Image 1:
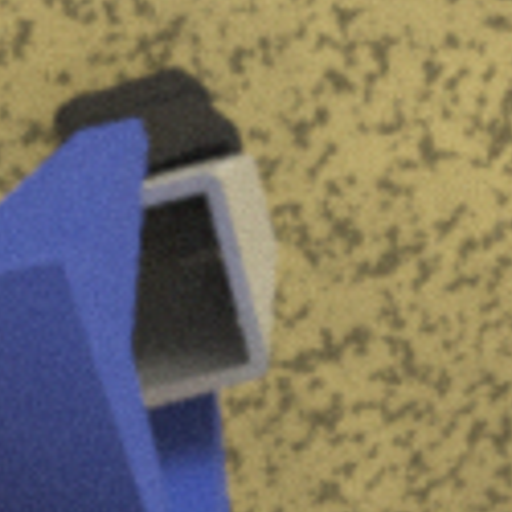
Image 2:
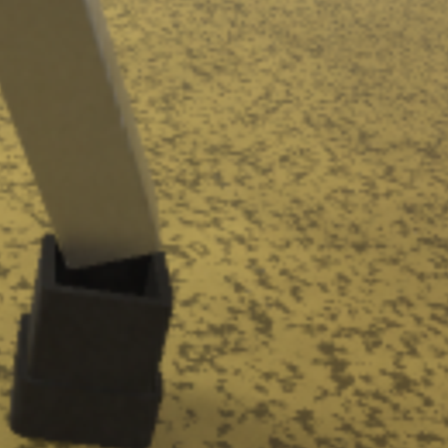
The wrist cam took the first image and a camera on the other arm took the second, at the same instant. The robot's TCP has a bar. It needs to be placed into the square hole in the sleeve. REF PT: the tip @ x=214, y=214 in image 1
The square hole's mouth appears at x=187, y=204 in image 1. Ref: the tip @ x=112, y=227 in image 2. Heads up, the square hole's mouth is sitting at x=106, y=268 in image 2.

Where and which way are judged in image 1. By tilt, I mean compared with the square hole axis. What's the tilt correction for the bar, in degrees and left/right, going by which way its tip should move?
22° left
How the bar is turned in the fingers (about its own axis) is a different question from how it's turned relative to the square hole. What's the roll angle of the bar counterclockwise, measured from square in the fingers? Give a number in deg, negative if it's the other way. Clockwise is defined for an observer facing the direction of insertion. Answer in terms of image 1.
0
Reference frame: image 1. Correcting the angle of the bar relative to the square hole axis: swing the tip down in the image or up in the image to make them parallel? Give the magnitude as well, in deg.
up, 20°
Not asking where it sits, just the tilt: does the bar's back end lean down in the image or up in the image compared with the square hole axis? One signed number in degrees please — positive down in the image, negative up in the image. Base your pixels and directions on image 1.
-20
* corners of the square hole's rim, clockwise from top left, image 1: x=123, y=173, x=226, y=138, x=248, y=233, x=148, y=270
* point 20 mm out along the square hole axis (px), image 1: x=223, y=243
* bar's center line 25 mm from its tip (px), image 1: x=207, y=223
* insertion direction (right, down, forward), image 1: [-0.39, -0.28, 0.88]
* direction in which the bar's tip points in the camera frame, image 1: [0.00, 0.04, 1.00]
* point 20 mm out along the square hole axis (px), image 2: x=122, y=181
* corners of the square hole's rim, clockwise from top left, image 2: x=55, y=239, x=152, y=252, x=160, y=298, x=55, y=284
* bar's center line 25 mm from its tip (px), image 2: x=82, y=136
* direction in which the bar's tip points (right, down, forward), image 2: [0.26, 0.62, 0.74]
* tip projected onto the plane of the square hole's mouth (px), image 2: x=105, y=262
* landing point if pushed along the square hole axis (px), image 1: x=200, y=199
